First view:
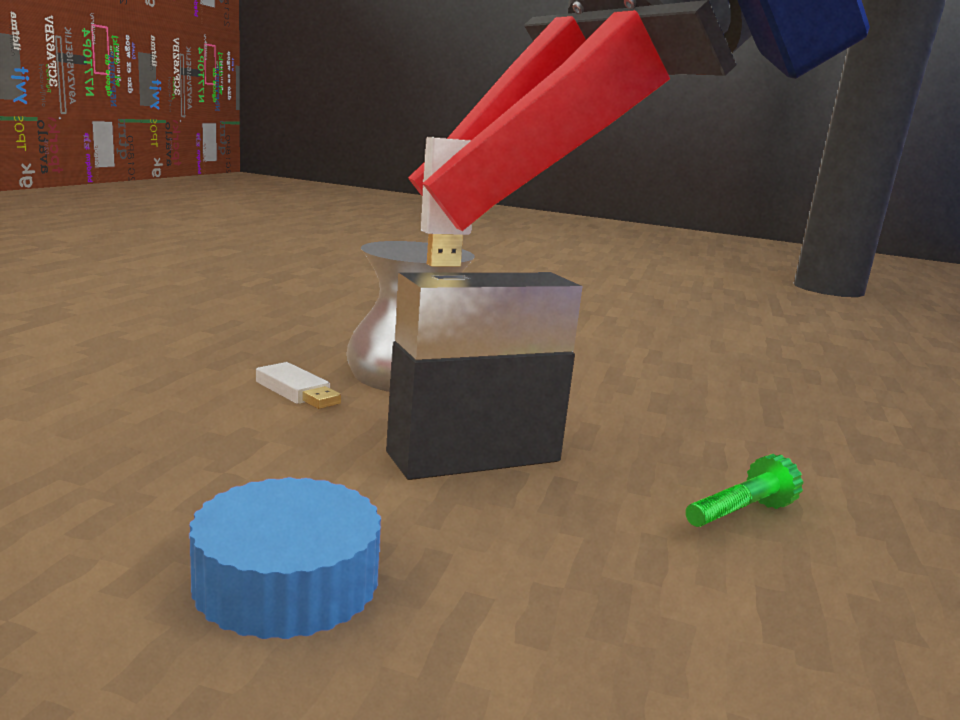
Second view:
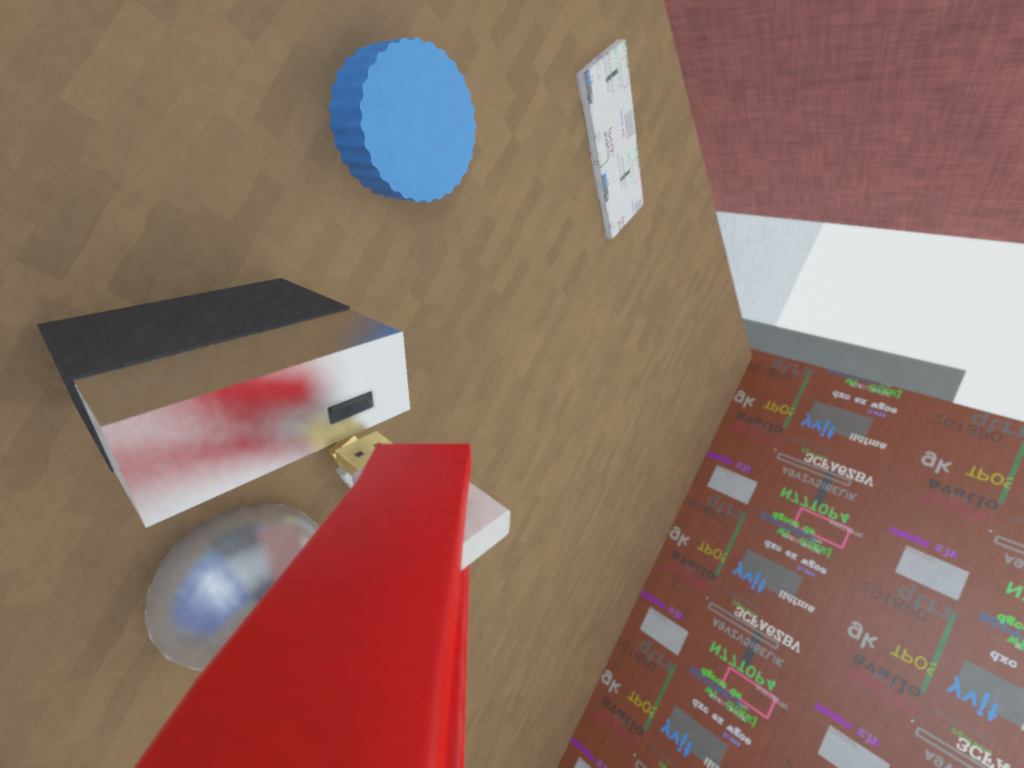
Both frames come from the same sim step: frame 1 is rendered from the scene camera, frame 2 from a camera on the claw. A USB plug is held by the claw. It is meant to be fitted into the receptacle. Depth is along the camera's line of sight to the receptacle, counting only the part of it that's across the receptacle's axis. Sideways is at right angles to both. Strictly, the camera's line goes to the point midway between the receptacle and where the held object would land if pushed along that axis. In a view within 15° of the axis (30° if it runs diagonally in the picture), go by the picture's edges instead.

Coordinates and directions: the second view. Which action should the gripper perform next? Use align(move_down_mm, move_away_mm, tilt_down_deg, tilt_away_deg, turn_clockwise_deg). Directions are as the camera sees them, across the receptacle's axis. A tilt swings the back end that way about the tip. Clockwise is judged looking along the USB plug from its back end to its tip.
align(-7.2, -7.5, -1, -1, 0)
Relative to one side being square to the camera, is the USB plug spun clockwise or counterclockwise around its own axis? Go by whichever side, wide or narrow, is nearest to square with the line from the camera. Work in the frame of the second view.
Clockwise
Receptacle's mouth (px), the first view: [450, 277]
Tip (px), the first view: [443, 265]
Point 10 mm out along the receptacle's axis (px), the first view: [453, 249]
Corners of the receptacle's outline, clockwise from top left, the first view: [432, 275], [464, 275], [469, 278], [437, 278]
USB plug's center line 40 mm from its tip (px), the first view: [451, 153]
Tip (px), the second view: [357, 447]
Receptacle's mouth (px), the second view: [351, 407]
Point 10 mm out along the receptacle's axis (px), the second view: [374, 422]
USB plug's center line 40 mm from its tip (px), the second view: [463, 530]
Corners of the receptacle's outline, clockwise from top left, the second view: [326, 407], [372, 390], [374, 406], [330, 425]
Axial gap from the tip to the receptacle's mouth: 2 mm
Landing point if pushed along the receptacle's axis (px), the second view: [352, 443]
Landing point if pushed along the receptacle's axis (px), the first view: [443, 270]
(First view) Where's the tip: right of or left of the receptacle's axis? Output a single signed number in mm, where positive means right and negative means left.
-3
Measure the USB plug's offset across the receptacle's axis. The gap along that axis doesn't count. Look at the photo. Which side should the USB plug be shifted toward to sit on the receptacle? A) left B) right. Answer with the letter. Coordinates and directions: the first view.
B
